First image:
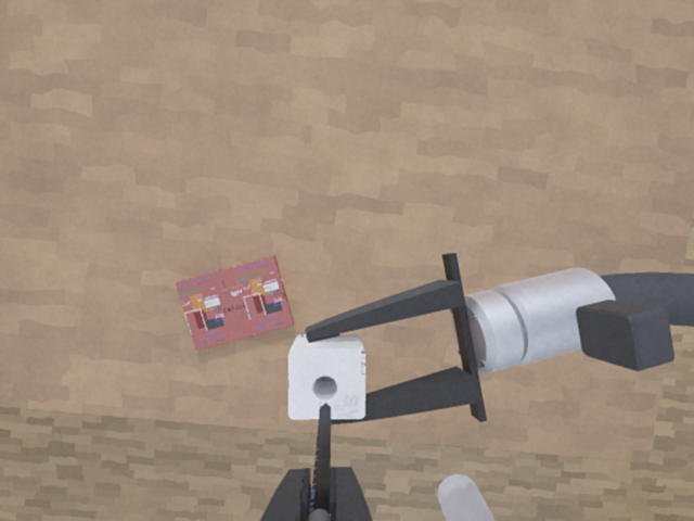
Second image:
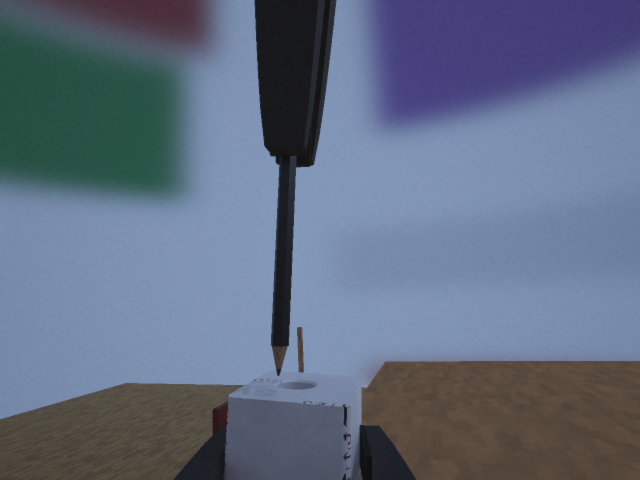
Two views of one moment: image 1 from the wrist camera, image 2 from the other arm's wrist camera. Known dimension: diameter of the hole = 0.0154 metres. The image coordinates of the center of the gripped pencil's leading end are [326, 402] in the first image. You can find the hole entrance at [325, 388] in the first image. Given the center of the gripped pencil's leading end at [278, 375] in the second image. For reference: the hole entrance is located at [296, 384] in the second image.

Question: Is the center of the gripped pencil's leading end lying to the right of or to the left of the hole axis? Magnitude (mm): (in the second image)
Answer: 7 mm left
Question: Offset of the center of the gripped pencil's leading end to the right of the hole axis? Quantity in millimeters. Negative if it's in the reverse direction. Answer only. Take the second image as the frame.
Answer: -7
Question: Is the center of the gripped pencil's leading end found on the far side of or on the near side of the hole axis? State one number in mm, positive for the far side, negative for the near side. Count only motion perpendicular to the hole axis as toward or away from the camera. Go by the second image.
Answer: 1
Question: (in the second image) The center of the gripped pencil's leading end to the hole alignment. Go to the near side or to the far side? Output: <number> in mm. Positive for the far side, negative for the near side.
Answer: -1
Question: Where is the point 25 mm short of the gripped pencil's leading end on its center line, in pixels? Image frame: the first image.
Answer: [325, 418]
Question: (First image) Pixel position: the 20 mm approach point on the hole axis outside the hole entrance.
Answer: [324, 400]
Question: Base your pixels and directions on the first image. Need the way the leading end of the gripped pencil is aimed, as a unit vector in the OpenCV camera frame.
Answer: [-0.03, 0.00, 1.00]
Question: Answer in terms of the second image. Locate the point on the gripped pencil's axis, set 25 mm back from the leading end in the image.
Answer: [281, 314]
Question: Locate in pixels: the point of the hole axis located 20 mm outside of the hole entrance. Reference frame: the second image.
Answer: [298, 333]
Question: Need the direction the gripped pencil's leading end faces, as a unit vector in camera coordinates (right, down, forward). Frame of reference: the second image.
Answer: [-0.03, 0.99, -0.15]
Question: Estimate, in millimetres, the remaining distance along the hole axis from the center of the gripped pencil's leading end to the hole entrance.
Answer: 3 mm
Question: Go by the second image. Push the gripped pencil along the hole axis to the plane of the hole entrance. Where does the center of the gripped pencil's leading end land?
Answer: [278, 383]
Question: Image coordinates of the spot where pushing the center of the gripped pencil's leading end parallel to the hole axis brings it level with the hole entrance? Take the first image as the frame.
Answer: [326, 400]
